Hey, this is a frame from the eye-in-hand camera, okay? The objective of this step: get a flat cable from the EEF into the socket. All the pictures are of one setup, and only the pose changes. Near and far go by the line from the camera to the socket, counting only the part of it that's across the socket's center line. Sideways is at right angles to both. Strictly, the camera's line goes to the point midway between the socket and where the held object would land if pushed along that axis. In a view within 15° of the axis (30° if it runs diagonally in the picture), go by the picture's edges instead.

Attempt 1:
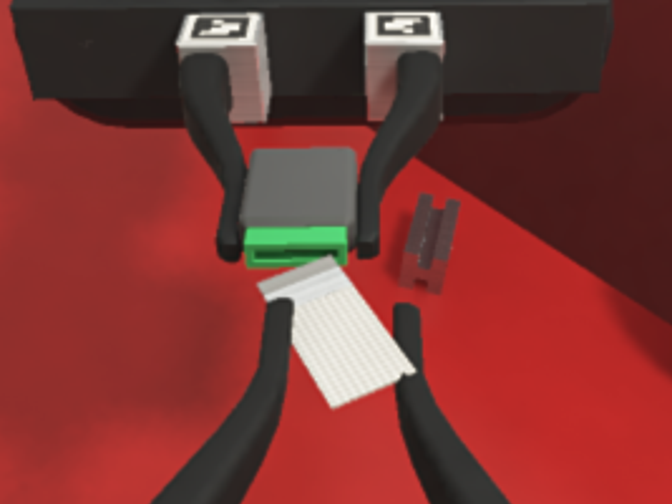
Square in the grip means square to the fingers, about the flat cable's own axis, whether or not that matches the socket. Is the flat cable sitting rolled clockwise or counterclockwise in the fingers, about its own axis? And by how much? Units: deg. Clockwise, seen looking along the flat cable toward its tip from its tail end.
15° counterclockwise
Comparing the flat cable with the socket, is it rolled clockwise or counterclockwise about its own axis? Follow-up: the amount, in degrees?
10° counterclockwise
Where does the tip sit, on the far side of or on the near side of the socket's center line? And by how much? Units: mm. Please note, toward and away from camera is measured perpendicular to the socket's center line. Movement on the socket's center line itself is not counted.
0 mm
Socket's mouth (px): [295, 255]

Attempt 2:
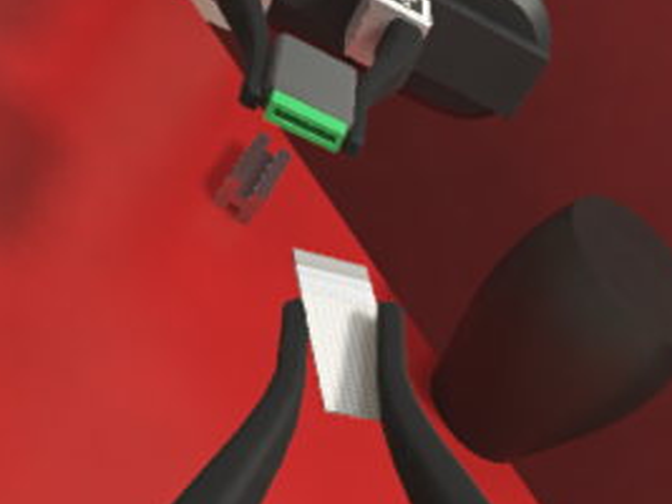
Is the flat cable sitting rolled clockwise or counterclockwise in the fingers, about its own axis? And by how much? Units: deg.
23° clockwise
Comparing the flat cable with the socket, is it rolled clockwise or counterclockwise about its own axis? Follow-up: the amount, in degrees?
2° counterclockwise
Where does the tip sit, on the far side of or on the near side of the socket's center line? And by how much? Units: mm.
9 mm to the near side
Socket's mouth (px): [304, 126]

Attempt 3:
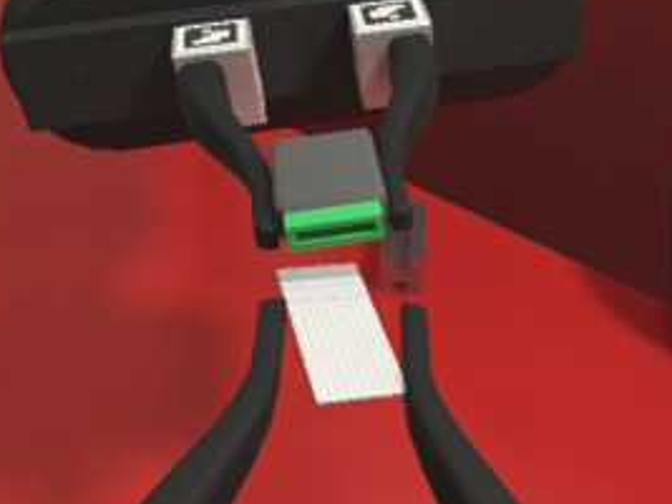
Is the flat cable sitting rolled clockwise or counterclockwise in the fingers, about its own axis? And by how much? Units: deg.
0°
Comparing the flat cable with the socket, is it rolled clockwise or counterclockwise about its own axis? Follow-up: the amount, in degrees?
9° clockwise
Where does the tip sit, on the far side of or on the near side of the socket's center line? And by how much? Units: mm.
0 mm
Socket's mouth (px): [335, 233]

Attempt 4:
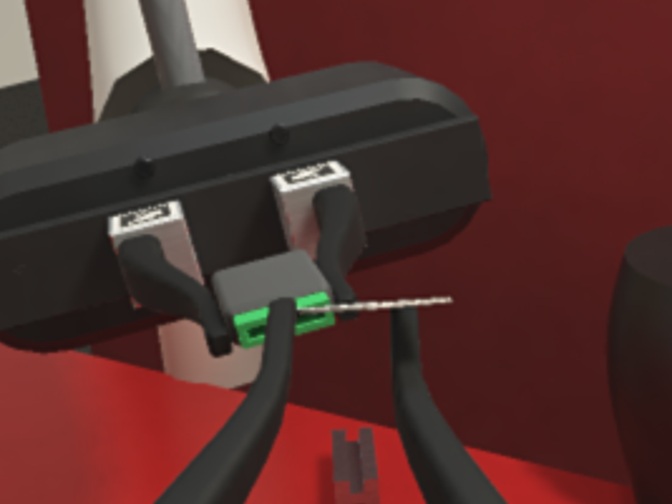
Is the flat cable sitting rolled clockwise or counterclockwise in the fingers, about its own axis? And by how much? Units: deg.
8° counterclockwise
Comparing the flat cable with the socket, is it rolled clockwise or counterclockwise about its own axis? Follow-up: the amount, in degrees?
13° clockwise
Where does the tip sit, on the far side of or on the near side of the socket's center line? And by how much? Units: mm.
3 mm to the near side
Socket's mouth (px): [286, 324]

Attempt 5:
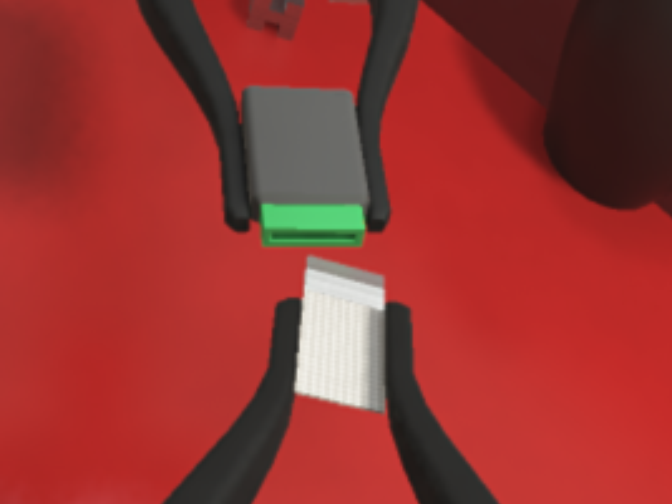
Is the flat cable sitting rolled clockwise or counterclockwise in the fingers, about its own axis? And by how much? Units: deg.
15° clockwise
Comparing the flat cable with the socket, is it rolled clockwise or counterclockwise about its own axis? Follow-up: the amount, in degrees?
11° clockwise
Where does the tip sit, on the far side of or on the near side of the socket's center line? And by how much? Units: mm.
1 mm to the far side
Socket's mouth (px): [313, 237]

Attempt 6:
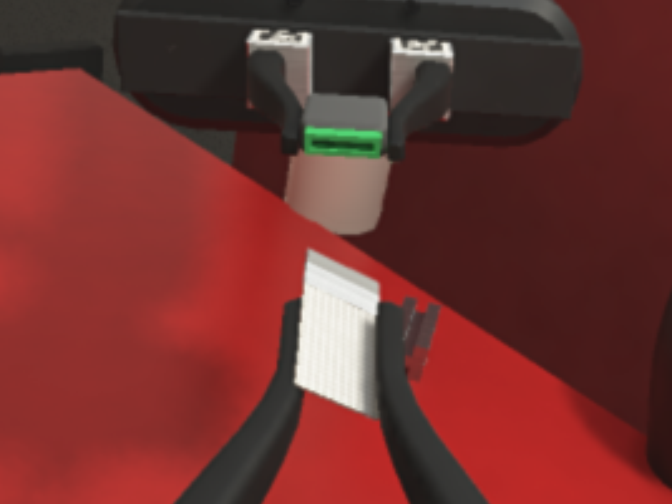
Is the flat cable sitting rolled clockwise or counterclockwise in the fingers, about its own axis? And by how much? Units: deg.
27° clockwise
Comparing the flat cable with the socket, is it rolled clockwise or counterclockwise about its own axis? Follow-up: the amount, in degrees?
27° clockwise
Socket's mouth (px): [342, 146]

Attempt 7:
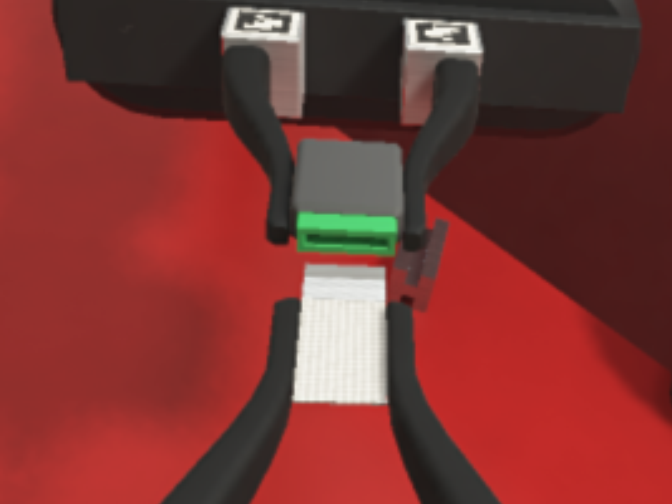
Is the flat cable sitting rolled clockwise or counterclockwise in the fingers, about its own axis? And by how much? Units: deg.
0°
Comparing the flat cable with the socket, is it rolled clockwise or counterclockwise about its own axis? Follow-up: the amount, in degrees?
0°
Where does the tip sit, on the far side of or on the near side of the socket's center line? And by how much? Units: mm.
0 mm
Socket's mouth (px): [346, 241]

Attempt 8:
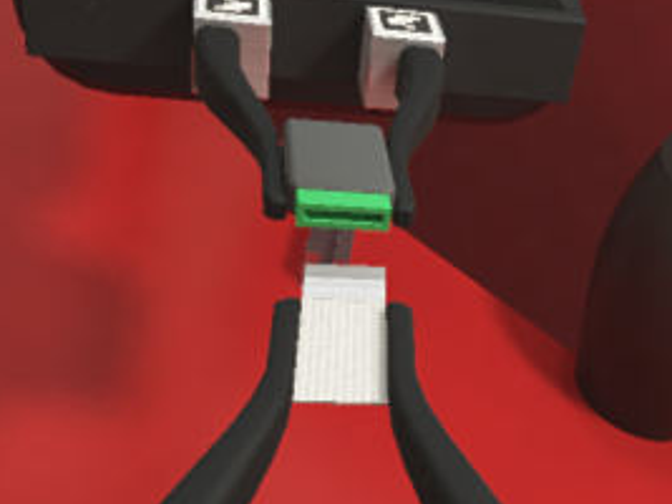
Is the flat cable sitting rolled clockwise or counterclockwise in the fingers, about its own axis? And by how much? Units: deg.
0°
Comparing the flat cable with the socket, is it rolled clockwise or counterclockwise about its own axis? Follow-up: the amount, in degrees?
4° counterclockwise
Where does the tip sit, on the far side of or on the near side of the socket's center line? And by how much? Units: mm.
2 mm to the near side
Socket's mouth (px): [344, 217]
